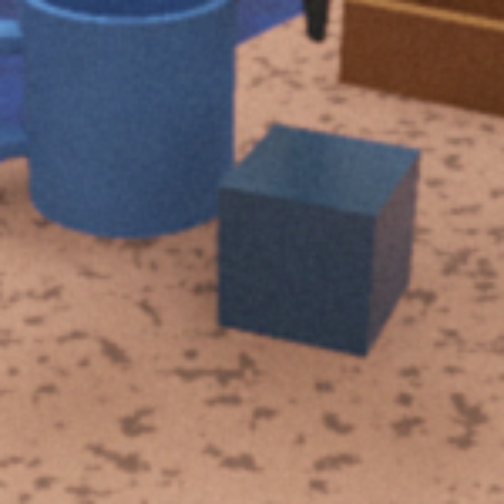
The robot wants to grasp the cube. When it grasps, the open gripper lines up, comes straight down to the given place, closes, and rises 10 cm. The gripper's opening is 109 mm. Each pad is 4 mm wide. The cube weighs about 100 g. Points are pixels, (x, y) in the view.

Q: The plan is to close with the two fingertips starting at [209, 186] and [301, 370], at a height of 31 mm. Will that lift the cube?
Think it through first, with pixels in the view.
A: Way in: clear.
The fingers overlap it by 17 mm from their tips.
They only catch its edge, so the first finger pushes it aside.
Answer: No.
